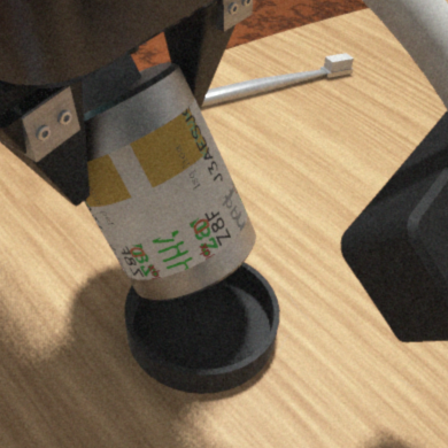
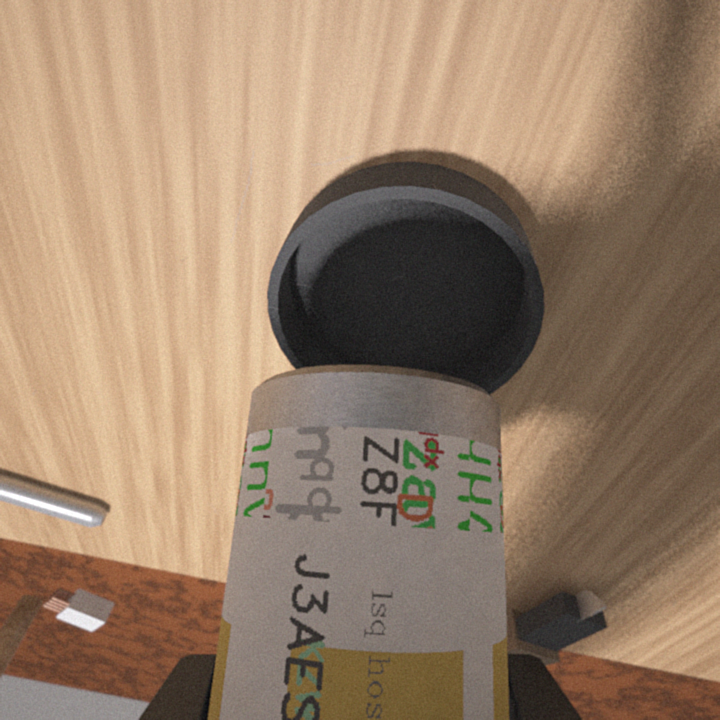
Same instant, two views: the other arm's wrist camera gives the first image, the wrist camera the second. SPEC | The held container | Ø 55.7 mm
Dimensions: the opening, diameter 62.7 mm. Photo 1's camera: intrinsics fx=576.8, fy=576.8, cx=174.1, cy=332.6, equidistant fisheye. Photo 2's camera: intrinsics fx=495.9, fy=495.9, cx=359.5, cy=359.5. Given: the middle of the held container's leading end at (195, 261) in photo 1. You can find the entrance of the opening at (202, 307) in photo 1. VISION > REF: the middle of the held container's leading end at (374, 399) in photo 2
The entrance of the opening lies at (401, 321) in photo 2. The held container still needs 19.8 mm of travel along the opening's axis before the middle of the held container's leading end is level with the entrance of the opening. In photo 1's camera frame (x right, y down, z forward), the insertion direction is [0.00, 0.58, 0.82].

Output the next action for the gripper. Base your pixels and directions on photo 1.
Swing the held container's rear end 26° right and 19° towards the camera, pivoting on its leading end. Move the held container 4 mm right and 9 mm towards the camera. Then push it straight in.
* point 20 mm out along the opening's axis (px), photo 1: (204, 277)
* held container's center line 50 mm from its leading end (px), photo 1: (142, 157)
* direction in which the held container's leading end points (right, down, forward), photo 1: [0.42, 0.75, 0.50]
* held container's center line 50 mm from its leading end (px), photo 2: (361, 643)
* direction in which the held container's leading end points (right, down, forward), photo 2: [0.06, -0.95, 0.31]
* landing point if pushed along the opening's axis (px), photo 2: (381, 346)
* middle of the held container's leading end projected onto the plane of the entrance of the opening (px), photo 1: (194, 291)
